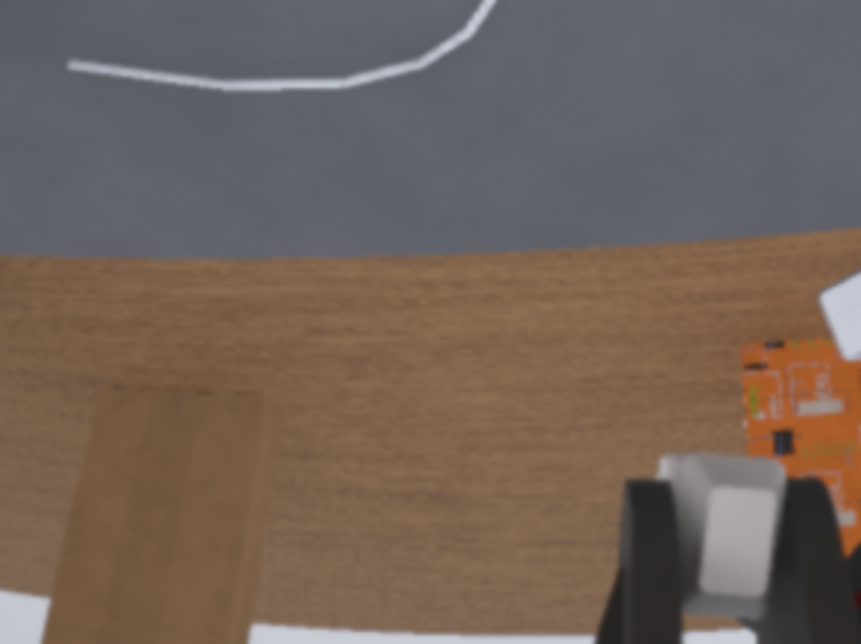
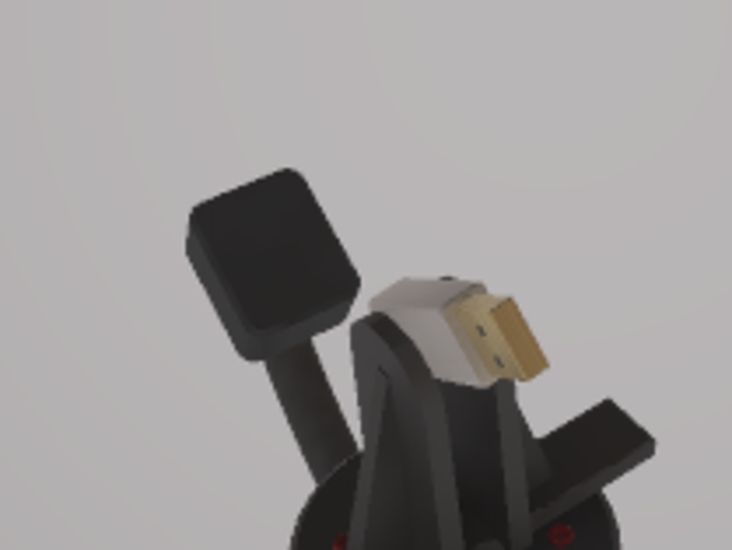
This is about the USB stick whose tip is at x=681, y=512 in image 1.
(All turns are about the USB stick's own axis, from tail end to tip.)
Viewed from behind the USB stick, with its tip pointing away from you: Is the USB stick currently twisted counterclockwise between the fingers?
no
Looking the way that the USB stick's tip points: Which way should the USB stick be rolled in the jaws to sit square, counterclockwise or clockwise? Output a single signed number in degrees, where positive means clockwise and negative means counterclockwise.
-6
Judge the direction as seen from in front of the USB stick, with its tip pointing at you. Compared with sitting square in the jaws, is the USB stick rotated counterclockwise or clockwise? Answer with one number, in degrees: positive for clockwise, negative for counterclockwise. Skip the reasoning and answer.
-6
